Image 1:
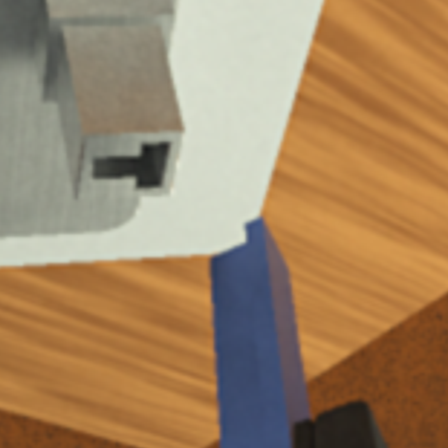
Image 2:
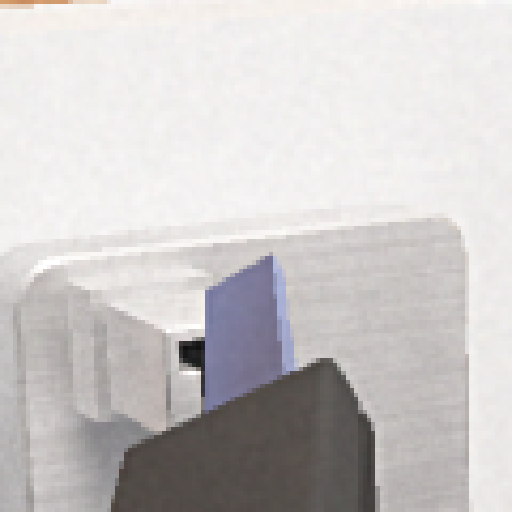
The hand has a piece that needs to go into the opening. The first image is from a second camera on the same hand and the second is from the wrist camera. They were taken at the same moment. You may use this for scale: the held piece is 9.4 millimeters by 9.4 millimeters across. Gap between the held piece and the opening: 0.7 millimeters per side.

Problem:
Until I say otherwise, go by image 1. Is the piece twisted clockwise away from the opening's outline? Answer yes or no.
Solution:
No

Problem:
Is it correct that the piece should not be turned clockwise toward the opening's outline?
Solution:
No

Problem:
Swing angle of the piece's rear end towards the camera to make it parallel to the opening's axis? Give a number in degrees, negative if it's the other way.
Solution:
-27

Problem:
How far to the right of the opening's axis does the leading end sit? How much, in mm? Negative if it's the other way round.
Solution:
13.5

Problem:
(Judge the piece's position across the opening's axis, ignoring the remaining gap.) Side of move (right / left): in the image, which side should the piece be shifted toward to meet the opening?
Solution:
Left

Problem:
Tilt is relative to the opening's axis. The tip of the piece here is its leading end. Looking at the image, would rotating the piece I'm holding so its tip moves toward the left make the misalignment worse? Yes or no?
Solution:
No

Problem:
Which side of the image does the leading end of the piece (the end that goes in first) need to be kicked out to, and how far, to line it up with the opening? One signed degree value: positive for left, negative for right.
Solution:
5°
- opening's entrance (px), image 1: (129, 168)
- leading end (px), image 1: (245, 255)
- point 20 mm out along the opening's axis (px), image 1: (152, 281)
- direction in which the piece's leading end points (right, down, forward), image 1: [-0.06, -0.57, 0.82]
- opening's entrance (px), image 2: (219, 377)
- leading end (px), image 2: (258, 303)
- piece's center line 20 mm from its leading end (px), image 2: (263, 374)
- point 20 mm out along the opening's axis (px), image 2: (288, 409)
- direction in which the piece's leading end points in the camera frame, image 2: [-0.04, -0.43, 0.90]
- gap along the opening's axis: 18.6 mm
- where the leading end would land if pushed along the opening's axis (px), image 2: (194, 280)
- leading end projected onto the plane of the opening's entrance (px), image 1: (220, 152)

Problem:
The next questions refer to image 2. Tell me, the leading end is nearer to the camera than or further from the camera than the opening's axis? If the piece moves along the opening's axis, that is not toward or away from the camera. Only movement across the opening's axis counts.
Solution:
nearer

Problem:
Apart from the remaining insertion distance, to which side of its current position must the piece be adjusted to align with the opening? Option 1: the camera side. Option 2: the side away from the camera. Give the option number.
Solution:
2

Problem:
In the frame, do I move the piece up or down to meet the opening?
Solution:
down

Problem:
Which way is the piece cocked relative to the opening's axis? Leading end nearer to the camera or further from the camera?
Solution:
further
